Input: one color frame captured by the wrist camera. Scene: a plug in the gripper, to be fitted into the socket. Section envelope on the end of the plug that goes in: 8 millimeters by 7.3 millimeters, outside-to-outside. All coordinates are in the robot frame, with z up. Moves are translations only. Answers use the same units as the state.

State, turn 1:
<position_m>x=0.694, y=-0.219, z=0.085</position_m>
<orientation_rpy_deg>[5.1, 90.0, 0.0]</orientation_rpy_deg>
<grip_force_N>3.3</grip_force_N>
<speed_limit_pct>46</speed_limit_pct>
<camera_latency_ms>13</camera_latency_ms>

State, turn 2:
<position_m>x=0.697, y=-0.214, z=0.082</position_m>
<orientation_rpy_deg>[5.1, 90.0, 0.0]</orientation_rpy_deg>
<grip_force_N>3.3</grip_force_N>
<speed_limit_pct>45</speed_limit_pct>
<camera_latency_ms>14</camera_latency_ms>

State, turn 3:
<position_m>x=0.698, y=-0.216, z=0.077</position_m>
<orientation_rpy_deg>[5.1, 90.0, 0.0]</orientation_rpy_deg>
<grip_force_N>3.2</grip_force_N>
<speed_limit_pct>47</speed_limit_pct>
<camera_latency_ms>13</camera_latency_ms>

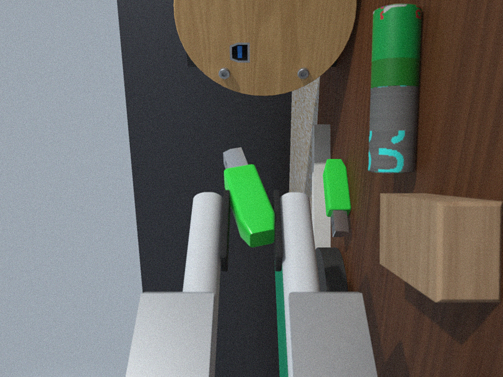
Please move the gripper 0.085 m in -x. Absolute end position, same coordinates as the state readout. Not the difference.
x=0.613, y=-0.216, z=0.077
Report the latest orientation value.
[5.1, 90.0, 0.0]
